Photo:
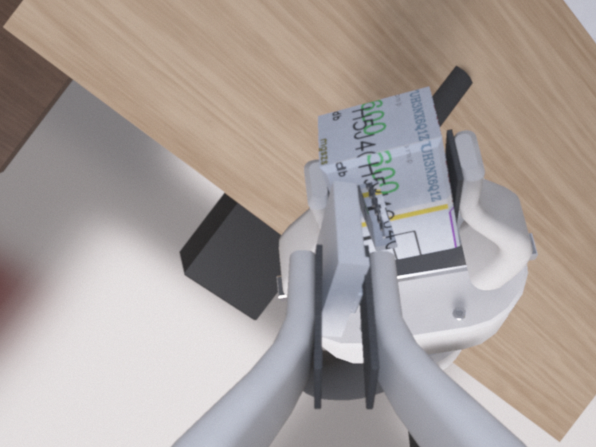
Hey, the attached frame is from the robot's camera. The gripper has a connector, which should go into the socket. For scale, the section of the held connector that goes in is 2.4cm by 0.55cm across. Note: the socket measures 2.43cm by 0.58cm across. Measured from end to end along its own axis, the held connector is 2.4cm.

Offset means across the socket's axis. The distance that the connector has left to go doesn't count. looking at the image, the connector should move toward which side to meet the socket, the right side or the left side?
the right side
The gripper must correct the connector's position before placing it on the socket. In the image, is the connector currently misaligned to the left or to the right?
To the left
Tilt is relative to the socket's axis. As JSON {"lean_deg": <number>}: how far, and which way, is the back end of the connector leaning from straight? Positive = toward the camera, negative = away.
{"lean_deg": 2}
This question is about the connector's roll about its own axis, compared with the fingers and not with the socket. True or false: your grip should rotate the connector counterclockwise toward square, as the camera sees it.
True
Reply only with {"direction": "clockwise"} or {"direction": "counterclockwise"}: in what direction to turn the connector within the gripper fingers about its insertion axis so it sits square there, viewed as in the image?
{"direction": "counterclockwise"}
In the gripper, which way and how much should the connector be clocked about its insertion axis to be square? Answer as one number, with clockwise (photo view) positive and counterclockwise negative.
-10°
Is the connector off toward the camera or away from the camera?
toward the camera
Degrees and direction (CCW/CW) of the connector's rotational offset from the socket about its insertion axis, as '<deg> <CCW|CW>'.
28 CW
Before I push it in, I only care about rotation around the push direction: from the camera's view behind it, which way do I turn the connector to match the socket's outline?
Counterclockwise
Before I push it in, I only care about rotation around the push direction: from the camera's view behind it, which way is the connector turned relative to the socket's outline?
Clockwise
